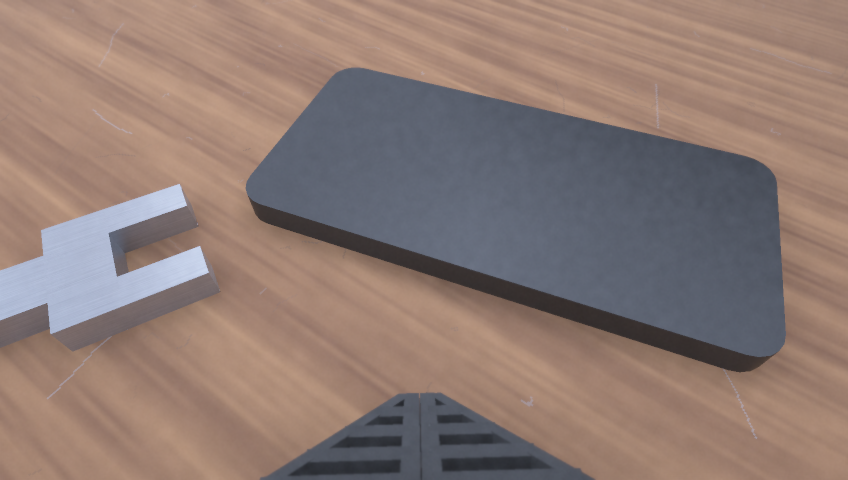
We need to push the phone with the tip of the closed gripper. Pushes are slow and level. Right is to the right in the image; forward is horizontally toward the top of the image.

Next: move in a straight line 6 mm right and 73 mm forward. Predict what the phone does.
It slides, and turns clockwise by about 20° (seen from above).
